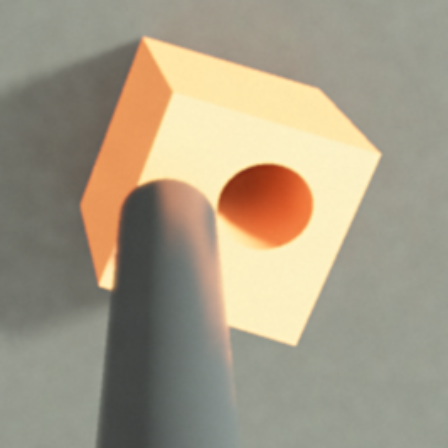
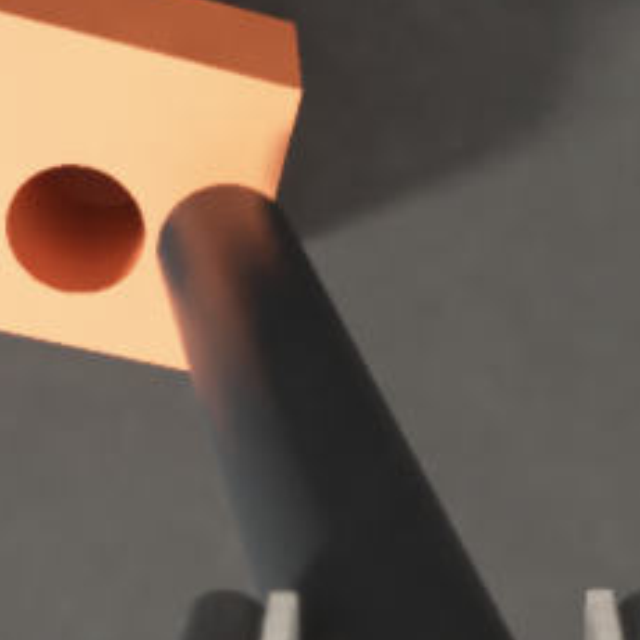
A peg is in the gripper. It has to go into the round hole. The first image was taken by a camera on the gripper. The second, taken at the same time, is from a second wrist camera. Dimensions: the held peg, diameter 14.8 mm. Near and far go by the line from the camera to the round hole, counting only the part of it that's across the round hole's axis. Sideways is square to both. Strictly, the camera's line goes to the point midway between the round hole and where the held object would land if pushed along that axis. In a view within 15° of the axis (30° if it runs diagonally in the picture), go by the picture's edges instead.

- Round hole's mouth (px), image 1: [265, 206]
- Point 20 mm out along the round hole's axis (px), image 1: [300, 263]
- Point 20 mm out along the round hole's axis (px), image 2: [54, 300]
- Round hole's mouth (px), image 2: [75, 230]
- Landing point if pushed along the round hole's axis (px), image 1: [159, 203]
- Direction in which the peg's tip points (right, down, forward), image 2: [-0.27, -0.45, 0.85]
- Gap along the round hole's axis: 7 mm
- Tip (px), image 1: [167, 222]
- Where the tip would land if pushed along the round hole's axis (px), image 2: [227, 225]
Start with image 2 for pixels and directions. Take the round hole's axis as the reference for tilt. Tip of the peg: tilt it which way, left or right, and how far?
9° to the right
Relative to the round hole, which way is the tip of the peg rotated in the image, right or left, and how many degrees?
Left, 9 degrees
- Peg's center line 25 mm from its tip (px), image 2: [265, 345]
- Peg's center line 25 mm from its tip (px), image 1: [167, 296]
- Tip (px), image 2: [225, 249]
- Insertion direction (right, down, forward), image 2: [-0.11, -0.45, 0.89]
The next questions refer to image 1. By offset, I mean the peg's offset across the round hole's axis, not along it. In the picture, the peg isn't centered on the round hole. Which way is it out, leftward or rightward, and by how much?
Leftward, 15 mm
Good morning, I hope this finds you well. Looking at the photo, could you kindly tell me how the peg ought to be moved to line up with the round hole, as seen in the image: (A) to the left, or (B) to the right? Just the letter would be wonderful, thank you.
B
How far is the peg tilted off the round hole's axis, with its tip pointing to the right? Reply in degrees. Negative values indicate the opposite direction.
8
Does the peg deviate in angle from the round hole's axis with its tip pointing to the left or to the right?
Right
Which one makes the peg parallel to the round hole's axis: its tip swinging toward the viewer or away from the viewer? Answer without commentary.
Toward
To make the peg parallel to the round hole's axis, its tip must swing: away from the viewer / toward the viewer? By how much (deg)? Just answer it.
5 deg toward
